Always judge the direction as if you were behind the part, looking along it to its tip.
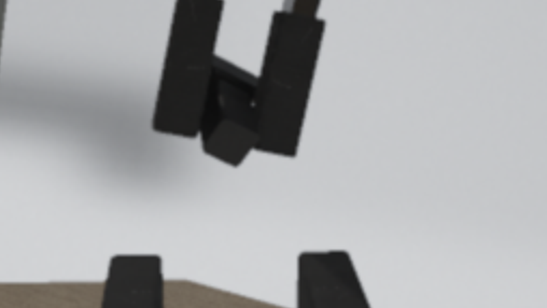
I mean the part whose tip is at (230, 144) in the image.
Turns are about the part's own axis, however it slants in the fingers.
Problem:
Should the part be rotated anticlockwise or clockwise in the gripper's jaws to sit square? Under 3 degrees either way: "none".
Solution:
Clockwise
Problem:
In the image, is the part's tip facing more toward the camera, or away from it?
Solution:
Toward
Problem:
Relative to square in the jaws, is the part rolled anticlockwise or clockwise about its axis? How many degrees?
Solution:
20 degrees anticlockwise
